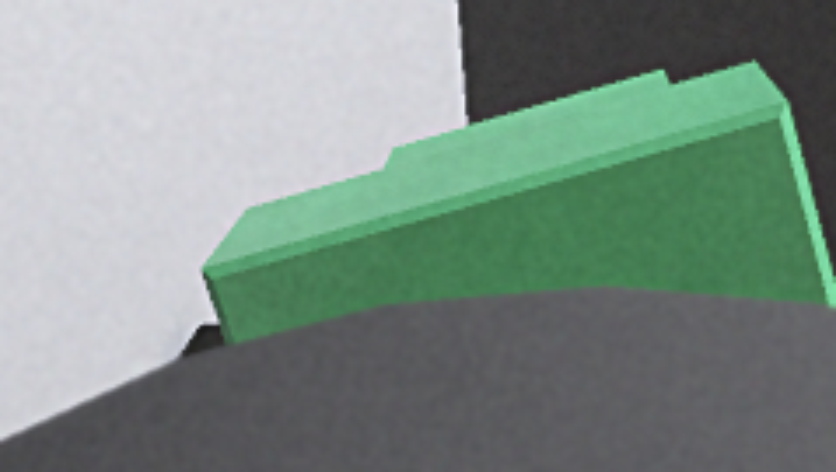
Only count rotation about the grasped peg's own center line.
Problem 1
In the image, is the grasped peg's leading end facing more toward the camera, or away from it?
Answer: away
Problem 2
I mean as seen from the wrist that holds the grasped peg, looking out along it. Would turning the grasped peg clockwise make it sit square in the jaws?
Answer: yes
